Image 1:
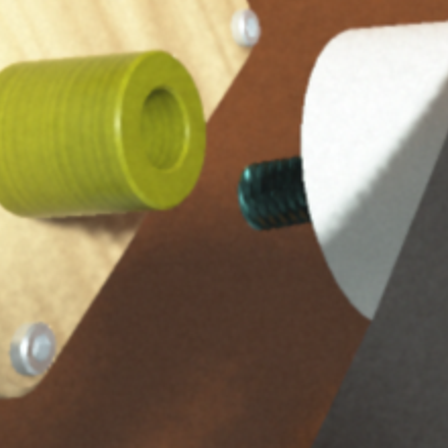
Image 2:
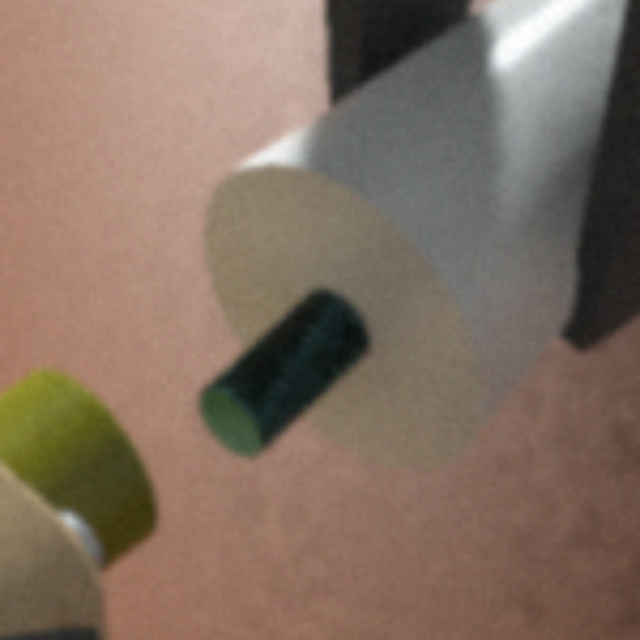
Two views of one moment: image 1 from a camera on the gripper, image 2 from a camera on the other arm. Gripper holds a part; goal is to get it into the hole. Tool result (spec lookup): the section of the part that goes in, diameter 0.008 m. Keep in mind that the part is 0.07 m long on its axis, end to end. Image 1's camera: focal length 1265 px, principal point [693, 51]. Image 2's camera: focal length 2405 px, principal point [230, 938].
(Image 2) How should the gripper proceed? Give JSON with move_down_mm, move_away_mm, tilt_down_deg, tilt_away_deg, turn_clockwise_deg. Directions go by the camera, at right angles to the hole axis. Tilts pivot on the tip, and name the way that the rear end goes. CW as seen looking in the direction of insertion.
{"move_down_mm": -4.8, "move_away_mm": 7.3, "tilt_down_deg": 6, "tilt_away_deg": -4, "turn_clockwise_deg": 0}
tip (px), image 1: [256, 197]
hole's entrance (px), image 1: [165, 129]
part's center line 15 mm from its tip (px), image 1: [376, 176]
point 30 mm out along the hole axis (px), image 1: [419, 109]
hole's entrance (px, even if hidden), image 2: [94, 454]
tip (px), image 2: [228, 424]
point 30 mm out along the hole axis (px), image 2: [332, 285]
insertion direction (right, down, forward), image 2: [-0.73, 0.60, -0.32]
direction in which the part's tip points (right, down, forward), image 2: [-0.65, 0.67, -0.36]
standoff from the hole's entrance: 9 mm
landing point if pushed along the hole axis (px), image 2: [152, 479]
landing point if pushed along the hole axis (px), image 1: [180, 202]
